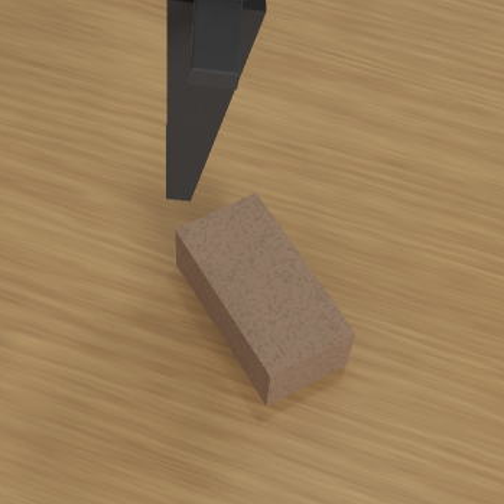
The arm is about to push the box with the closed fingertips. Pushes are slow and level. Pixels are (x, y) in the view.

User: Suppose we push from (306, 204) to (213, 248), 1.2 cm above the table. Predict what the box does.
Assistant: It slides, and turns counterclockwise by about 35° (seen from above).
